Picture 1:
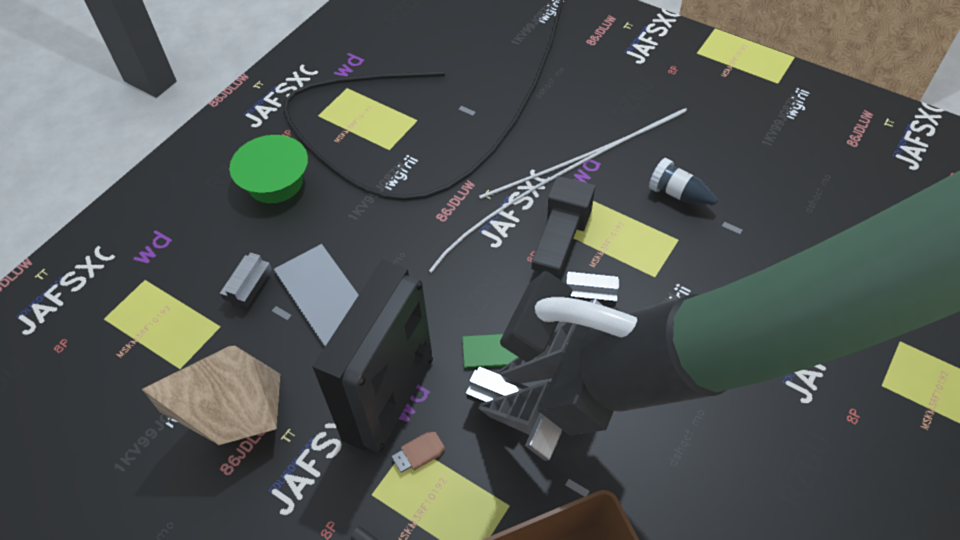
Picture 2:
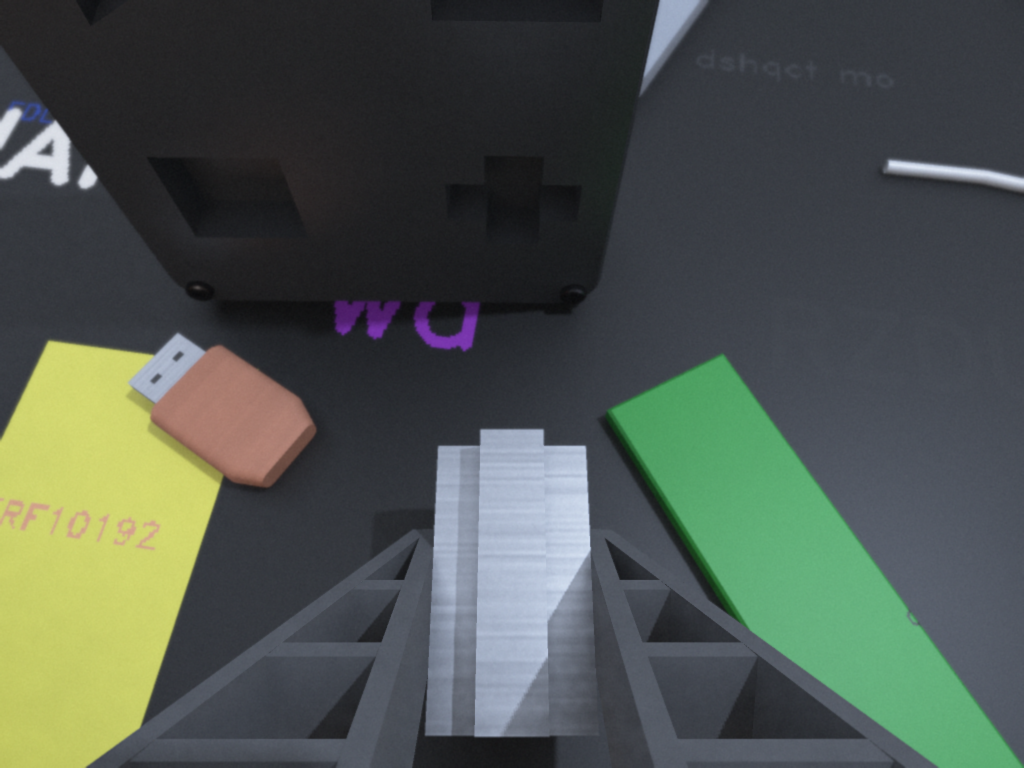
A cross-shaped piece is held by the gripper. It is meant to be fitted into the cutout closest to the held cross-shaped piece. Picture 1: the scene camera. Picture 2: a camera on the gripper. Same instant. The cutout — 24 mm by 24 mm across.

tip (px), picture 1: (473, 382)
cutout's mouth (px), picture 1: (419, 355)
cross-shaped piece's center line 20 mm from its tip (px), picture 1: (497, 392)
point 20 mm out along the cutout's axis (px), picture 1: (442, 365)
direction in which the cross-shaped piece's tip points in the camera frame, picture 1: [-0.91, -0.33, 0.25]
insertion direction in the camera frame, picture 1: [-0.91, -0.33, 0.26]
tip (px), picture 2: (512, 455)
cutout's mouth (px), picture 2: (513, 203)
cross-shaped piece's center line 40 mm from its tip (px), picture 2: (512, 723)
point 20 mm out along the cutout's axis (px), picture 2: (512, 298)
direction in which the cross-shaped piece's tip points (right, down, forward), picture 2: [0.00, -0.91, 0.42]
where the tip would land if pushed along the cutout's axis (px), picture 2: (512, 234)
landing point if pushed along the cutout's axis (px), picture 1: (420, 361)
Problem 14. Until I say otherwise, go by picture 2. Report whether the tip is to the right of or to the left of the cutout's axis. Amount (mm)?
0.0 mm
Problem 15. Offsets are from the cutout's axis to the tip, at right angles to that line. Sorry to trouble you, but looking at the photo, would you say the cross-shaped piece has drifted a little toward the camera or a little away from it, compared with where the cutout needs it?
away
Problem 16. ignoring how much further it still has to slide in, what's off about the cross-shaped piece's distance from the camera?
it's too far
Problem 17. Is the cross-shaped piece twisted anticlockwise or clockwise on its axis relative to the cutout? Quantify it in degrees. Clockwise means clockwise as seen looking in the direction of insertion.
anticlockwise, 1°
